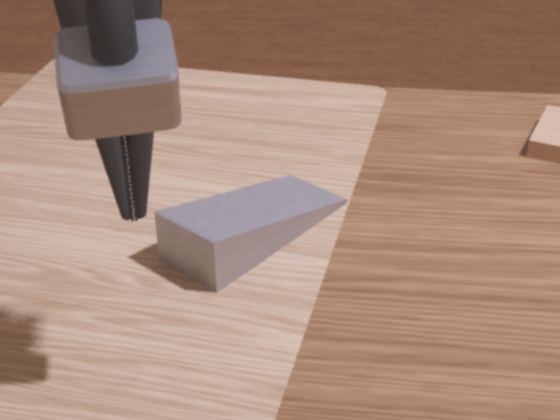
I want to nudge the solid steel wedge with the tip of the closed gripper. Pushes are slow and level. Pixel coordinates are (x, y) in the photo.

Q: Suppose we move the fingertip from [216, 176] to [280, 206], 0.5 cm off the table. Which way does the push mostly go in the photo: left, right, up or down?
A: right

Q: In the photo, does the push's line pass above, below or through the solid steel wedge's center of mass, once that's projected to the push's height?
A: Above it

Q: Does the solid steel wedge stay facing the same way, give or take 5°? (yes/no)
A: no
